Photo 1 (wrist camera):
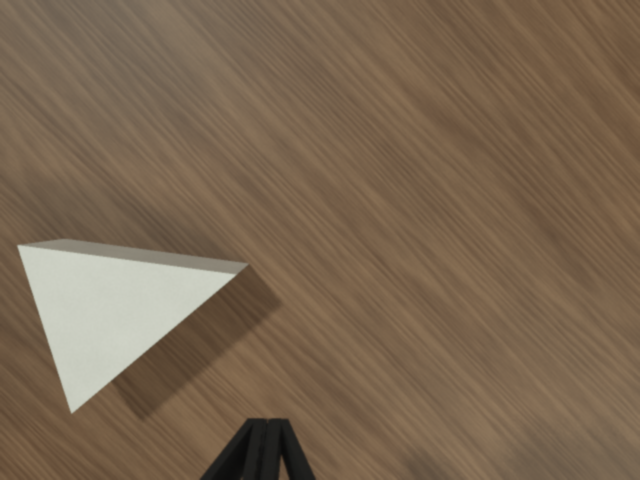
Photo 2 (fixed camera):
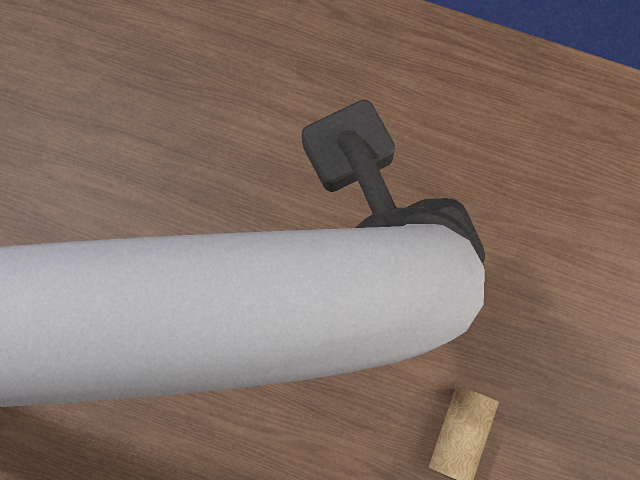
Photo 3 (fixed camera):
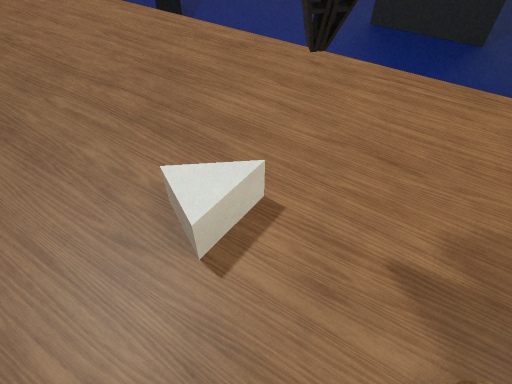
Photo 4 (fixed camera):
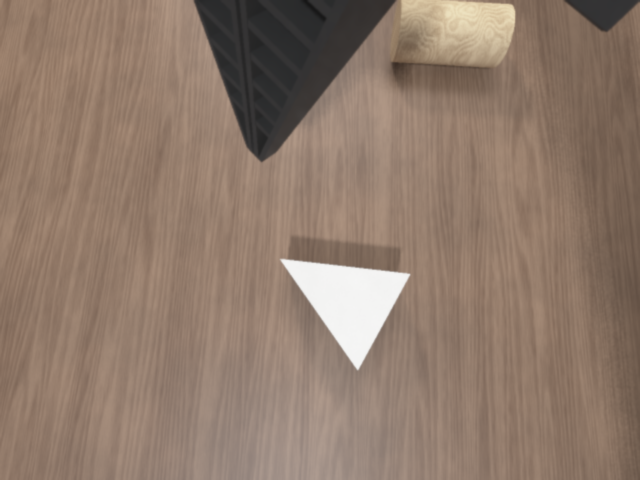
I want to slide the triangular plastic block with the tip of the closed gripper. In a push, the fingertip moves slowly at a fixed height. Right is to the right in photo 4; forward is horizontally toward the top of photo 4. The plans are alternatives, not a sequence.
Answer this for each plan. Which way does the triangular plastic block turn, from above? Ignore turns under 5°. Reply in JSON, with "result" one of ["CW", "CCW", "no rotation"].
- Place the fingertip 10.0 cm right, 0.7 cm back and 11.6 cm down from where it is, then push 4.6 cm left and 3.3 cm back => {"result": "CW"}
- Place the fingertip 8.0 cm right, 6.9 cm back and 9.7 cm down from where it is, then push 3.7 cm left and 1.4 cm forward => {"result": "no rotation"}
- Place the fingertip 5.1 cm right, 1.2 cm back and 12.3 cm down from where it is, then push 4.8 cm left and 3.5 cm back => {"result": "CCW"}
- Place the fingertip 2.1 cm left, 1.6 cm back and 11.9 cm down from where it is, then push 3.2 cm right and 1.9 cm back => {"result": "no rotation"}
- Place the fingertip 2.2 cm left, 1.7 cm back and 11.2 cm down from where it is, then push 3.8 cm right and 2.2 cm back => {"result": "no rotation"}
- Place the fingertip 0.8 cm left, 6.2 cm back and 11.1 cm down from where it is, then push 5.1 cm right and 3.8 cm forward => {"result": "CW"}
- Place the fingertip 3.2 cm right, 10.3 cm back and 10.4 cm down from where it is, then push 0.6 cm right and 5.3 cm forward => {"result": "CCW"}
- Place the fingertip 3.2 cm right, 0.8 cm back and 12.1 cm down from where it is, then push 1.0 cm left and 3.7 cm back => {"result": "CCW"}
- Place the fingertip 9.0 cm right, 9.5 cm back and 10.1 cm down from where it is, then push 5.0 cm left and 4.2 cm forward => {"result": "no rotation"}
